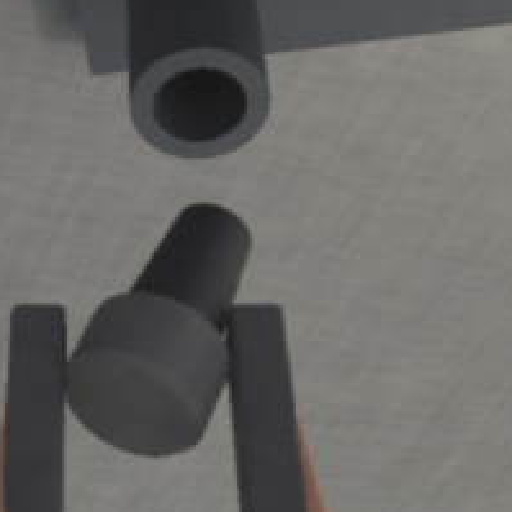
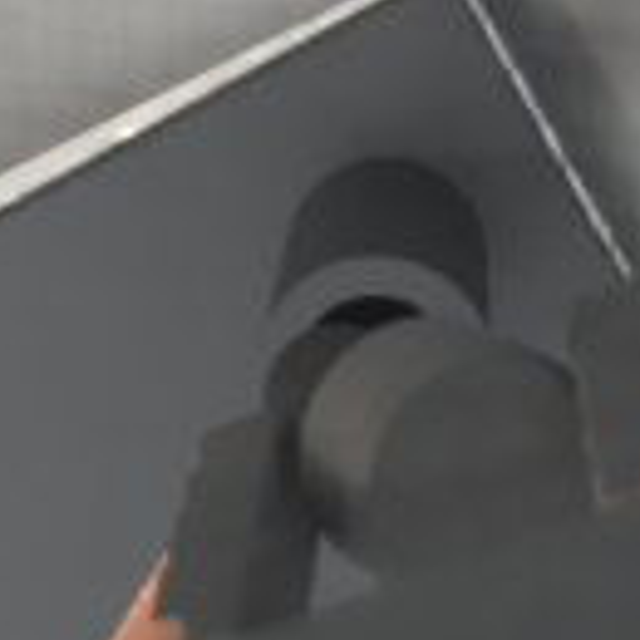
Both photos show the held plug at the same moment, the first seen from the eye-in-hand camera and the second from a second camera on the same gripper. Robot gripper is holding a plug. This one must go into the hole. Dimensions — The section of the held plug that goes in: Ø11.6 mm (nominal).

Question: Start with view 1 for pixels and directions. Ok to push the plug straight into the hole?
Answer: Not yet. Tilt the plug's tail end 21° to the right and 3° further from the camera, pivoting on its tip. Move the plug 4.8 mm nearer to the camera. Then push it straight in.
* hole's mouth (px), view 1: (200, 105)
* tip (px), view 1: (213, 234)
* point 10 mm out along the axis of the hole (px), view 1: (204, 159)
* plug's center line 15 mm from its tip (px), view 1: (171, 322)
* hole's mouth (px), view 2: (375, 371)
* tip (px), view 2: (331, 394)
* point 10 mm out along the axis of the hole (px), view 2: (371, 414)
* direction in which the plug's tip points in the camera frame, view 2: [-0.35, -0.05, 0.94]
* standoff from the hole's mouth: 18.0 mm
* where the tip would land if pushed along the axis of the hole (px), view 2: (342, 318)
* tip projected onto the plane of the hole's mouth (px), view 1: (204, 134)
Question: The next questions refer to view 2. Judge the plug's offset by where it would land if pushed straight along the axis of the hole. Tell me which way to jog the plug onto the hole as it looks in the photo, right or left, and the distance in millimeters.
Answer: Right, 2.9 millimeters
